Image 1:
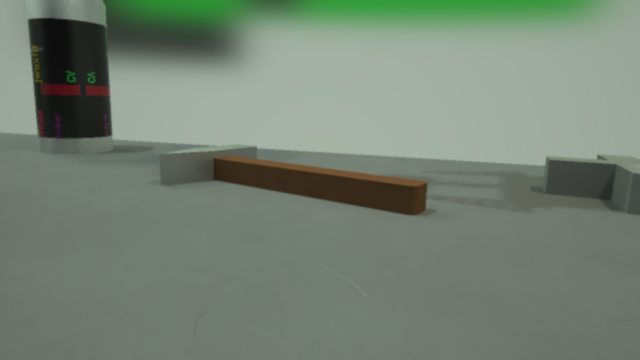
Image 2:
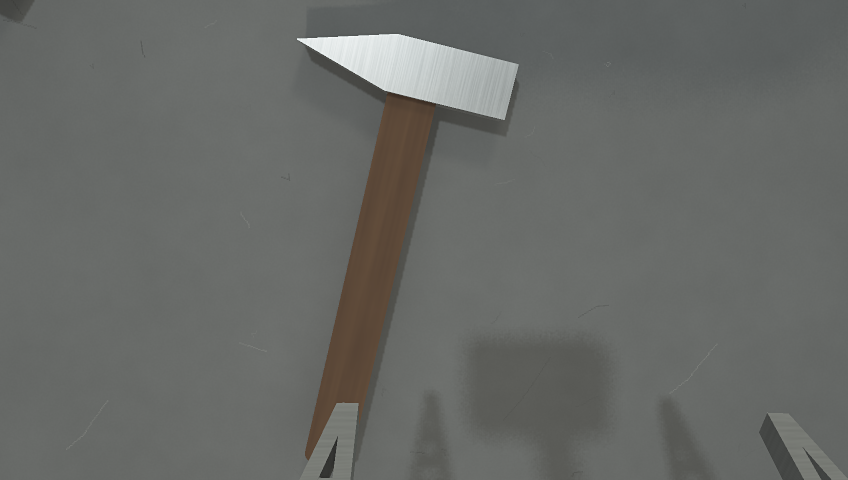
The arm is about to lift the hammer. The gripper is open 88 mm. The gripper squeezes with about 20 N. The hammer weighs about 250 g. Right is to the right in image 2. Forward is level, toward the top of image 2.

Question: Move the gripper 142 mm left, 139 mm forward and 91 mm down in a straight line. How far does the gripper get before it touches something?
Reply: All the way
